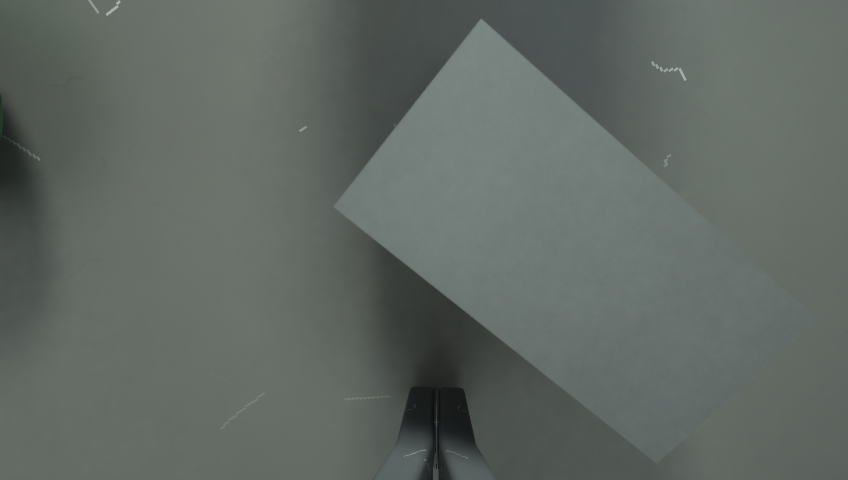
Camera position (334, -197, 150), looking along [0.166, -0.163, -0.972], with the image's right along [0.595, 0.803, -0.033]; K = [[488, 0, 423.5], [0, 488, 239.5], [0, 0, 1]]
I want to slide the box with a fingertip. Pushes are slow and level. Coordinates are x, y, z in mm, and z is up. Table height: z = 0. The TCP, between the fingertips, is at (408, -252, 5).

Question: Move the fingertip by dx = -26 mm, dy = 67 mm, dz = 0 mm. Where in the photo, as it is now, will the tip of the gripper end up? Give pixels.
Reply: (565, 229)

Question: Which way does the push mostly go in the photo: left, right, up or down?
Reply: up

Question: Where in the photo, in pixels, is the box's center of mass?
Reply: (547, 232)

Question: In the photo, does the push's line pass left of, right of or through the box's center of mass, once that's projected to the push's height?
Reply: Right of it

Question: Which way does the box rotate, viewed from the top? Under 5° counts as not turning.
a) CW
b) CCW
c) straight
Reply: b
